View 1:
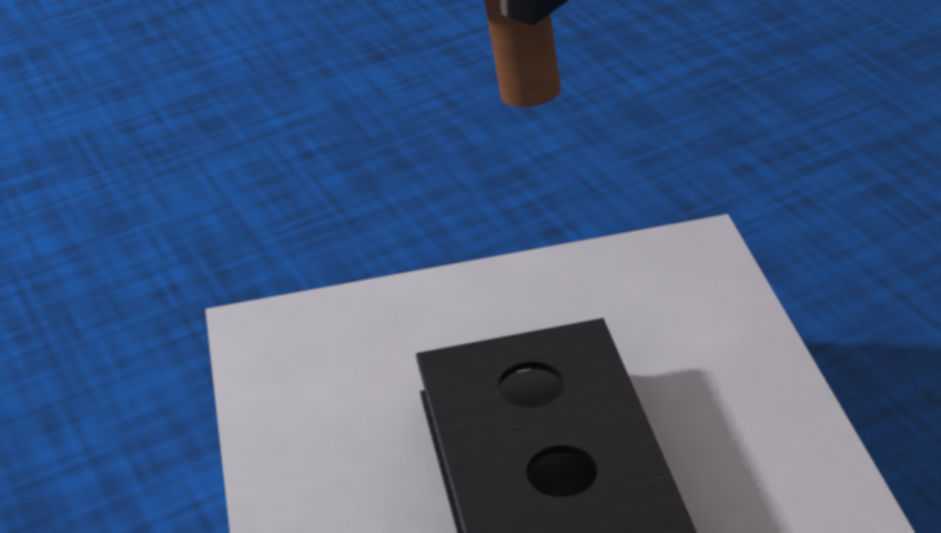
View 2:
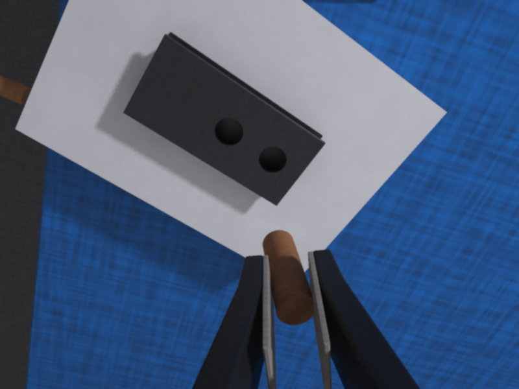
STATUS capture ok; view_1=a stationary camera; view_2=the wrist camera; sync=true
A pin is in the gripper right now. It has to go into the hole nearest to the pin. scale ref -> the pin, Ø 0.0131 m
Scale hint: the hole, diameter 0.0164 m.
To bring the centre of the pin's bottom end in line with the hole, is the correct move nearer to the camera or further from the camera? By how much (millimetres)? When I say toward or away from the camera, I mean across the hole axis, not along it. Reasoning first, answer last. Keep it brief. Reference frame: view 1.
View 1: tip at (530, 91), hole at (530, 384)
View 2: tip at (278, 243), hole at (272, 159)
Let g be the gap along the axis, d the offset away from view 1's camera, and s the offset to the right in view 1
s ≈ 3.5 mm
In view 1 it looks 62.3 mm out along the axis: 0.73 g + 0.68 d = 62.3
In view 2 it looks 0.5 mm across the axis (right is positive): 0.65 d - 0.76 s = 0.5
Solving: g = 80.8 mm, d = 4.9 mm
So: Nearer, 4.9 mm

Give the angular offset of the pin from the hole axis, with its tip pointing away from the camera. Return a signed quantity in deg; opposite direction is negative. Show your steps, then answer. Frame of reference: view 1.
If it were straight, the pin would be seen about 58° from end-on
It's seen about 62° from end-on
Its tail end leans 62 - 58 = 4° further from the camera, so its tip points nearer to the camera
So: -4

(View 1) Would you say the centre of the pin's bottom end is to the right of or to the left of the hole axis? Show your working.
Tip at (530, 91), hole at (530, 384)
Gap along the axis ≈ 80.6 mm
Pushed straight in, it lands at (544, 370)
Its miss has a component of 14.3 px to the right
Scale that way ≈ 4.07 px/mm
Offset = 14.3 / 4.07 = 3.5 mm
So: Right

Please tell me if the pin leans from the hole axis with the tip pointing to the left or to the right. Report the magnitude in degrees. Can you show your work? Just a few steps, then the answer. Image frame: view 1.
Tip at (530, 91)
10 mm back along its center line: (524, 50)
If it were straight, that would be at (529, 51)
The difference has a component of 4.6 px to the left
At about 4.76 px/mm, that's 4.6 / 4.76 = 1.0 mm
Its tail end leans asin(1.0 / 10) = 6° that way, so its tip points to the right
So: Right, 6°

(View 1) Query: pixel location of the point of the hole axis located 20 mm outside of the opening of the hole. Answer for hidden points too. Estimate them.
(527, 322)

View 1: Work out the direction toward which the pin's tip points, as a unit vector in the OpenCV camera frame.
[0.16, 0.81, 0.56]

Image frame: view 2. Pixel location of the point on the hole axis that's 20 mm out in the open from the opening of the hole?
(273, 173)

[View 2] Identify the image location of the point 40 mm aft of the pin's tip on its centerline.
(295, 308)

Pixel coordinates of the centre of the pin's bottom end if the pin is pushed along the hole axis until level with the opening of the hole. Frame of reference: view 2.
(273, 169)
